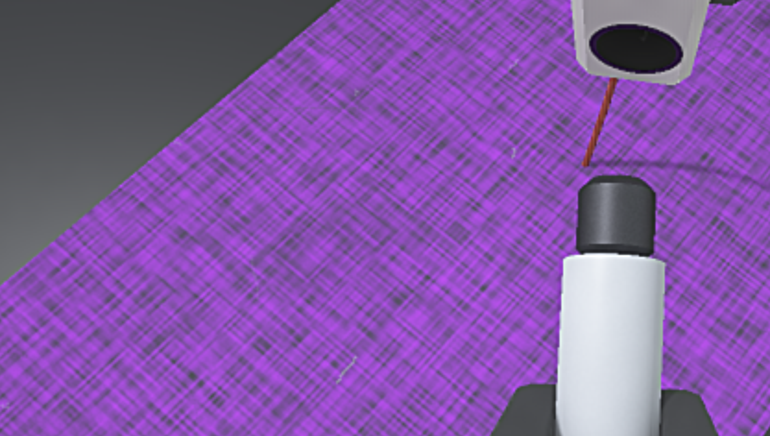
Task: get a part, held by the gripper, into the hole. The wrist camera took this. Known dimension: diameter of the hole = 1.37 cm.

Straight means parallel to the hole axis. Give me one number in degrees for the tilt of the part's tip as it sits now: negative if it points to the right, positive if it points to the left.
+5.0°
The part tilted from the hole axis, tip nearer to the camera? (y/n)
yes
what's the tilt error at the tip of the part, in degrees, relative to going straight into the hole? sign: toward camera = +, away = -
+2.7°
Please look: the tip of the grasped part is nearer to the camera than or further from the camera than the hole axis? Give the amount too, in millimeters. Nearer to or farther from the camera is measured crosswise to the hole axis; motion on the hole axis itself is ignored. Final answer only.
4.9 mm further
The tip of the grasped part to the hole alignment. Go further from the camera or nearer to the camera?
nearer
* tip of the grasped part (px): (617, 181)
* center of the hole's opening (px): (635, 50)
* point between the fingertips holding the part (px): (608, 395)
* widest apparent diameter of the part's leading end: 54 px
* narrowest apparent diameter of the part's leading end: 15 px
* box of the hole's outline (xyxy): [596, 28, 676, 70]
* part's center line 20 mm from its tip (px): (612, 297)
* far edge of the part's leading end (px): (616, 188)
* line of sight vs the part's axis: 74.7°
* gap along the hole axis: 21.8 mm
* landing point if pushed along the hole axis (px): (633, 64)
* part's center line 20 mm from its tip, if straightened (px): (602, 296)
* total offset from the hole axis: 4.9 mm
